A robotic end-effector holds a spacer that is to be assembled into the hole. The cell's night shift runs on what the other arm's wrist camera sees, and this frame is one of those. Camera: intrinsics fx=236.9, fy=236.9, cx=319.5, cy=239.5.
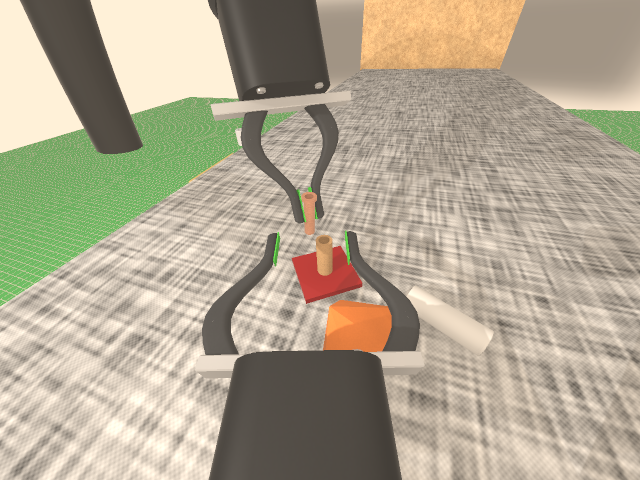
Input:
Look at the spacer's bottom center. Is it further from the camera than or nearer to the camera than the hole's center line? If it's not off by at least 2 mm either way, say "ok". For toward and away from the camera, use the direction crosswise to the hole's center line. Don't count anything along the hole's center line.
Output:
further
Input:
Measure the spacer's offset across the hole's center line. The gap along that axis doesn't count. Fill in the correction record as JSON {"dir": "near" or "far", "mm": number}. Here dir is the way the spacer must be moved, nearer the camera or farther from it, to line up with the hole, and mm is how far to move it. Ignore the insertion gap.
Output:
{"dir": "near", "mm": 7}
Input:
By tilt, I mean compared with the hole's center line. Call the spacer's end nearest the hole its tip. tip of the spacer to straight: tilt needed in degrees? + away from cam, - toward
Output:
-5°
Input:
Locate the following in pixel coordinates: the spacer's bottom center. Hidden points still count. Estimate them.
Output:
(309, 231)
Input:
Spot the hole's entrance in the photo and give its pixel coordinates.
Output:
(324, 240)
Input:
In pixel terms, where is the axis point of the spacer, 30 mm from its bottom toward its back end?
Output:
(309, 199)
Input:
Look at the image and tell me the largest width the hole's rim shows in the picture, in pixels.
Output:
11 px
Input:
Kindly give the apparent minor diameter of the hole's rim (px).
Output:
7 px
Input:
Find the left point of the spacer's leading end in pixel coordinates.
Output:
(304, 231)
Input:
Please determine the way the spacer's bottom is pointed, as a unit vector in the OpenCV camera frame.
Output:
[-0.02, 0.69, 0.72]
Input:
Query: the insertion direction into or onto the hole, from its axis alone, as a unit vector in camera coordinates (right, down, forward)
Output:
[0.04, 0.75, 0.66]
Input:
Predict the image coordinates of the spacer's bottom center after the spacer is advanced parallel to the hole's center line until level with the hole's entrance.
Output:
(310, 235)
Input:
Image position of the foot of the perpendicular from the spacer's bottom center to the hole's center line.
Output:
(323, 236)
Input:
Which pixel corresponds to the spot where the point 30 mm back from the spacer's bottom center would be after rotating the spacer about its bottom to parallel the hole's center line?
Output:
(306, 197)
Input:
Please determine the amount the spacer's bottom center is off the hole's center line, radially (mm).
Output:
12 mm
